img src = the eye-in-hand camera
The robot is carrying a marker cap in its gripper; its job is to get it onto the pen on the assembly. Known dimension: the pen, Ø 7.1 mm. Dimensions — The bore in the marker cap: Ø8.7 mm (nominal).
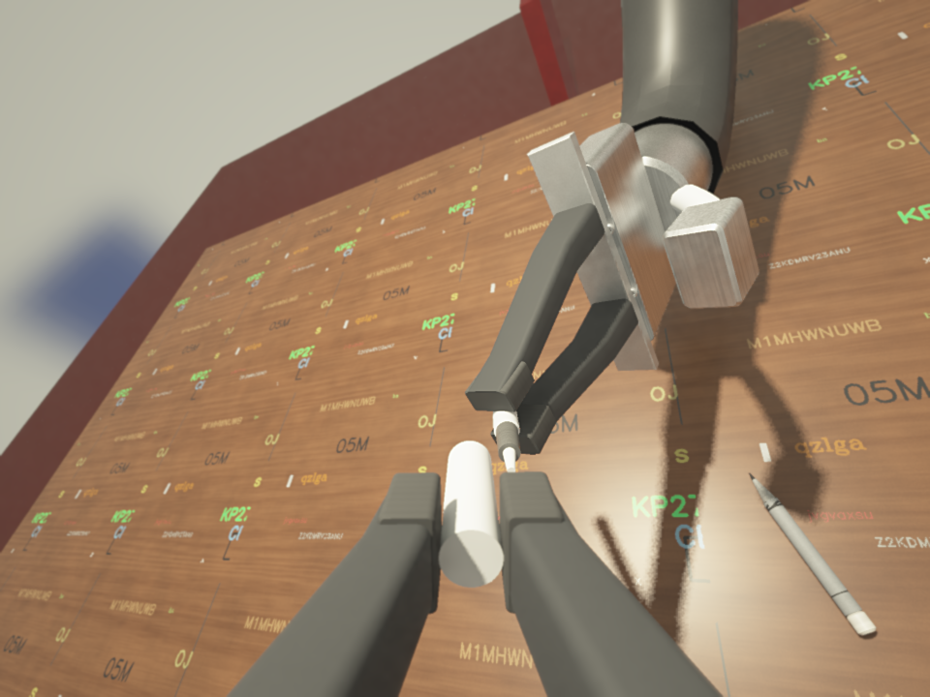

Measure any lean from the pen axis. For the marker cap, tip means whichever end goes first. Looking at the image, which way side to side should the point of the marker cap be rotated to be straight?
Right
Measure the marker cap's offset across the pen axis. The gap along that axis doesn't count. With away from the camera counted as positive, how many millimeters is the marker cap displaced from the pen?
-4 mm
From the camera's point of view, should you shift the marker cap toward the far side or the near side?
The far side
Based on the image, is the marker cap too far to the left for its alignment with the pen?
Yes
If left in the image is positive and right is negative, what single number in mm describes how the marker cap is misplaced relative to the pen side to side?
+11 mm
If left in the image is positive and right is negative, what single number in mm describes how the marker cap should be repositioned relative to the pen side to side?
-11 mm
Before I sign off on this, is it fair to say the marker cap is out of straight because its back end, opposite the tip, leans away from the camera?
No
